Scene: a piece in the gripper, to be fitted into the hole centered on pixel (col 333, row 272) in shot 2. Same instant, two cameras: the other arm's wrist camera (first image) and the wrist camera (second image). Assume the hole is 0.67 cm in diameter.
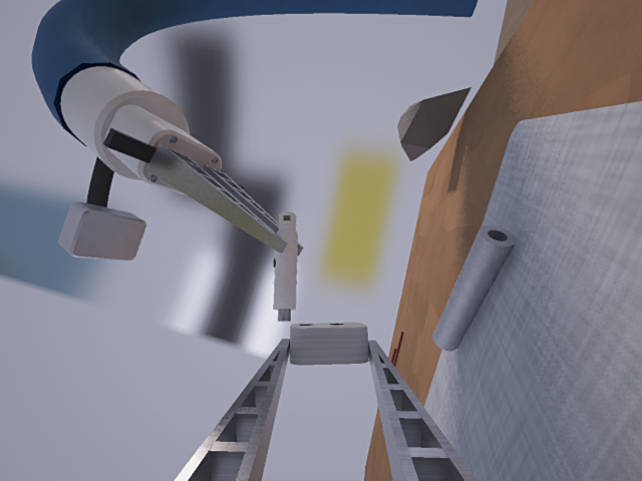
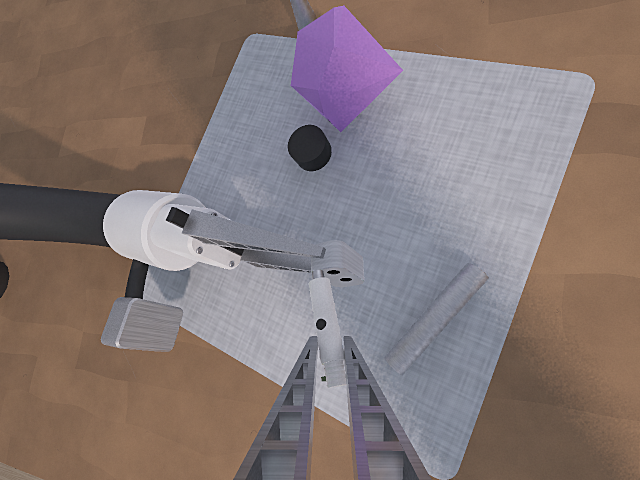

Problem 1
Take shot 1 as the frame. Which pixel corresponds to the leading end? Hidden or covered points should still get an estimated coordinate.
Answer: [284, 321]
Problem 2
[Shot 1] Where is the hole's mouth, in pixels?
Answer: [305, 324]
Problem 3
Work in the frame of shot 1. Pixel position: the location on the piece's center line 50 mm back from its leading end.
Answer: [287, 225]
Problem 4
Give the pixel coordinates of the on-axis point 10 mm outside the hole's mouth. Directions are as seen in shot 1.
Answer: [305, 304]
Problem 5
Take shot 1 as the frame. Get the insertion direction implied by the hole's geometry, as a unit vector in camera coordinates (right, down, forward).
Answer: [0.01, 0.99, -0.16]
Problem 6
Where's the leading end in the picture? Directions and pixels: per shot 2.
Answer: [317, 272]
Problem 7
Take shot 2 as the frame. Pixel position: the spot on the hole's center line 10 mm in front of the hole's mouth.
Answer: [333, 289]
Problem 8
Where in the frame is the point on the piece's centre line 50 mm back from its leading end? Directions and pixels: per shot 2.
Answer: [334, 371]
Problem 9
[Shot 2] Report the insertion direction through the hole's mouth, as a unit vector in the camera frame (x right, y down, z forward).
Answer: [0.00, -0.90, 0.43]
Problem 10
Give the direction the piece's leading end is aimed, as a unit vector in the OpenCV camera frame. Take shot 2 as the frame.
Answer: [-0.16, -0.86, 0.49]
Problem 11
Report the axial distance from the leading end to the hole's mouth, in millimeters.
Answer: 2 mm
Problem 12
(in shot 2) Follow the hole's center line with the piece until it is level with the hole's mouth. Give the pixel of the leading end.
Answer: [317, 268]
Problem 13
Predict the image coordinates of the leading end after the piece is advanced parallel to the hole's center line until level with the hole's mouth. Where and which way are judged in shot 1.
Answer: [284, 326]
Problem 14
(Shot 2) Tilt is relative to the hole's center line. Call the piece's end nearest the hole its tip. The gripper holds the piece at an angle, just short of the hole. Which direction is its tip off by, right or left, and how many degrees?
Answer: Left, 10 degrees
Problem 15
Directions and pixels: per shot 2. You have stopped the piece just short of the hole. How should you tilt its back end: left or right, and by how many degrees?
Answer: Left, 10°
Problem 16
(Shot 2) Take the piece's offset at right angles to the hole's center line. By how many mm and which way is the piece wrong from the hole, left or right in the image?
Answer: 9 mm left
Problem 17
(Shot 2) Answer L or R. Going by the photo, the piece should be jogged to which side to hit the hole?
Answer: R
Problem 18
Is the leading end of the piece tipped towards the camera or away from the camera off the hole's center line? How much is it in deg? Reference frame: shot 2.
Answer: away, 4°
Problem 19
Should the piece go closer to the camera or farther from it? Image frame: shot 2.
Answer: Farther
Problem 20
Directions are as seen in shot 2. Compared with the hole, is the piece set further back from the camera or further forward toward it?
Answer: Further forward
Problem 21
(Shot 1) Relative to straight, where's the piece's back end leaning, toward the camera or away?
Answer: It's leaning away from the camera.
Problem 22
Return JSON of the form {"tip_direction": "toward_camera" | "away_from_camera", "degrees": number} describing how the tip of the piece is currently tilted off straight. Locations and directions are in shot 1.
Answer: {"tip_direction": "toward_camera", "degrees": 11}
